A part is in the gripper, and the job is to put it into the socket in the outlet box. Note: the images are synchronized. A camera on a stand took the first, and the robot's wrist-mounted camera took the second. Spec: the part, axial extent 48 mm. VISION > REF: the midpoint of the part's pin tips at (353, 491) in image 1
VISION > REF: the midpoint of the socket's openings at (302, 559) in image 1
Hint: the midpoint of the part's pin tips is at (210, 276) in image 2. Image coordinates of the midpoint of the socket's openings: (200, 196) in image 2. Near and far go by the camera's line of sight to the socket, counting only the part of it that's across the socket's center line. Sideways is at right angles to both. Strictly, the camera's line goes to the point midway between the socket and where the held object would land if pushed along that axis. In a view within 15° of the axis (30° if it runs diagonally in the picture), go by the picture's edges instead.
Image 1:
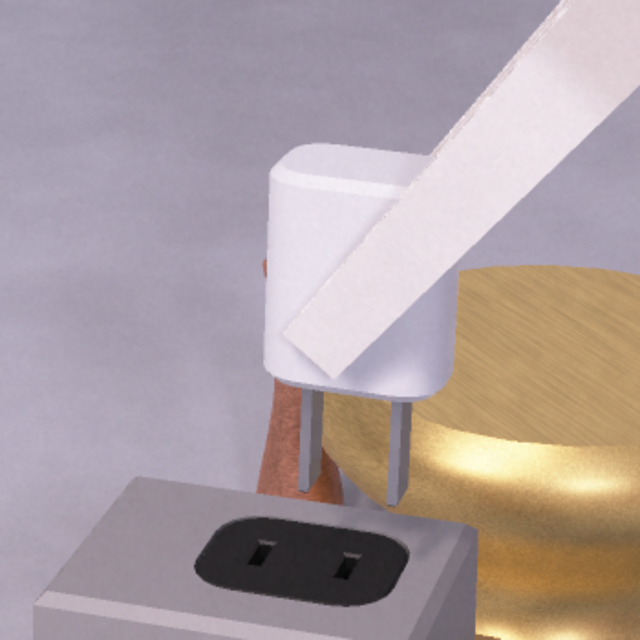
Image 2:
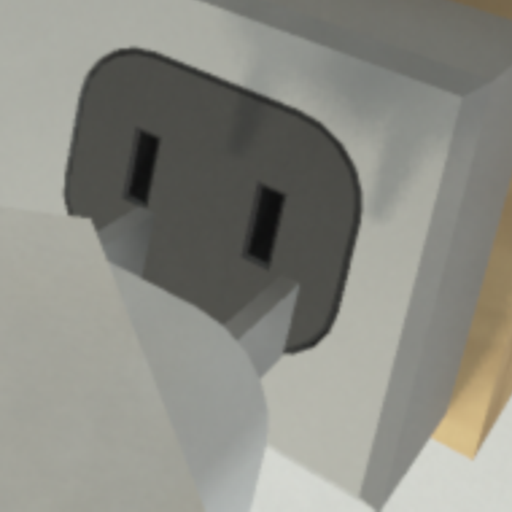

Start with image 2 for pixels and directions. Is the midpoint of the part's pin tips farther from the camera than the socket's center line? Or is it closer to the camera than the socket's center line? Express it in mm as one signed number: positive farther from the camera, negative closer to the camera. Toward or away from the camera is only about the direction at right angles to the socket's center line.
-4.3
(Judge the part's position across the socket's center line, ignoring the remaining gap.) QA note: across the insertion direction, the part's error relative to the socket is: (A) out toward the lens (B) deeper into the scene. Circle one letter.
A
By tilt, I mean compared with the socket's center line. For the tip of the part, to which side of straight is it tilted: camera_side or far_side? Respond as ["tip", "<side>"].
["tip", "far_side"]
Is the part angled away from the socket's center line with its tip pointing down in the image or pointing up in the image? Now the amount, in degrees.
0°
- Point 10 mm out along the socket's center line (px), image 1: (303, 495)
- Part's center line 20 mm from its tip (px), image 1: (359, 358)
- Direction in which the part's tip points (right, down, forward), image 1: [-0.03, 0.96, 0.29]
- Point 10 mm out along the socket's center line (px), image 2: (144, 232)
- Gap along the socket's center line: 11.7 mm
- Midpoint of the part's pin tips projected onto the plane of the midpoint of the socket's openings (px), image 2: (272, 228)
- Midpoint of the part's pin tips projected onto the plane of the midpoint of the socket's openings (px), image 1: (351, 566)
